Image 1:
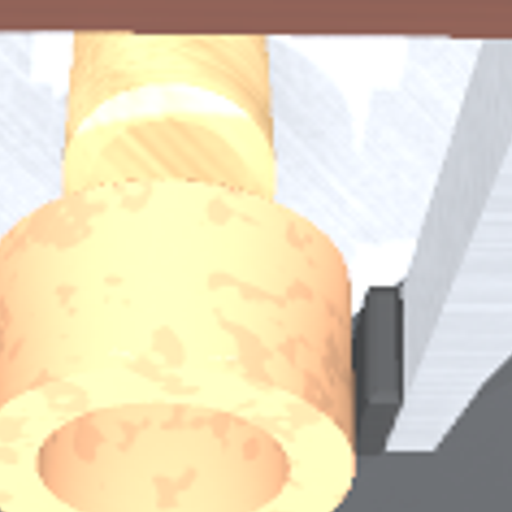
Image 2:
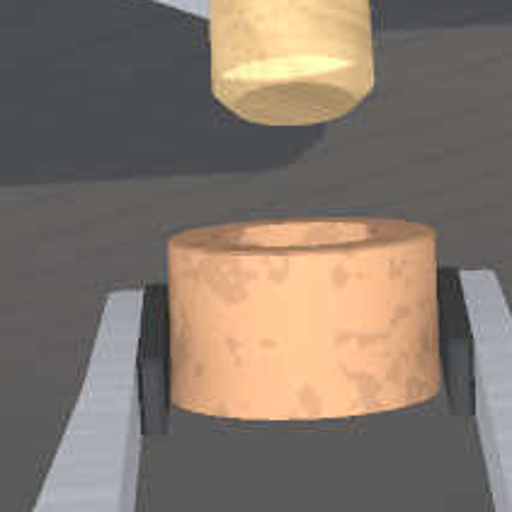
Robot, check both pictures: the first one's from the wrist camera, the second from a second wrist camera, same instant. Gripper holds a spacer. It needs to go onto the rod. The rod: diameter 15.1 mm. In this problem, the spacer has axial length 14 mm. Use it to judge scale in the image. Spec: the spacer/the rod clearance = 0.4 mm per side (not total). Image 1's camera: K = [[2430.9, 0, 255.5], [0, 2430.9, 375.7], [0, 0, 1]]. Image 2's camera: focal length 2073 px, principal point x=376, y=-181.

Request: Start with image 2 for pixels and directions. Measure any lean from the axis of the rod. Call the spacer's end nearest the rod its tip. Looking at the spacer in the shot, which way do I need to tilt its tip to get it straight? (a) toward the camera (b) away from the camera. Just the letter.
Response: b

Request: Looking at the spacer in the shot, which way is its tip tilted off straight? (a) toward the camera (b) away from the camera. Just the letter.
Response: a

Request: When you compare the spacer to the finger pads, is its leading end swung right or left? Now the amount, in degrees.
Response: right, 1°

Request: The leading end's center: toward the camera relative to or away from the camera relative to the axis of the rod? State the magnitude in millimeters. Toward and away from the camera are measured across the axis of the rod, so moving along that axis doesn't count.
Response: 0 mm

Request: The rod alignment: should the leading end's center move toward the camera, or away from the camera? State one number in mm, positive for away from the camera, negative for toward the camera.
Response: 0

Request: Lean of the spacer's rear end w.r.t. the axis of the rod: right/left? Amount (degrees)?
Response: left, 1°
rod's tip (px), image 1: x=169, y=192
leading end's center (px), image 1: x=169, y=285
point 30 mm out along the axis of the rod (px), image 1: x=167, y=442
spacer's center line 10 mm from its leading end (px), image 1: x=164, y=415
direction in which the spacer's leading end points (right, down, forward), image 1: [0.01, -0.85, 0.53]
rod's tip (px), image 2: x=294, y=104
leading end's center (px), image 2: x=301, y=233
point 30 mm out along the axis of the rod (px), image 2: x=311, y=434
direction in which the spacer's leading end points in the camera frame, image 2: [-0.03, -1.00, 0.07]
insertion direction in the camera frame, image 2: [-0.07, -0.88, 0.47]
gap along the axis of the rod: 12 mm
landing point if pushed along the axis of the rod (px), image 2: x=294, y=104
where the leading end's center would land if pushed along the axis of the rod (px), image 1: x=169, y=192
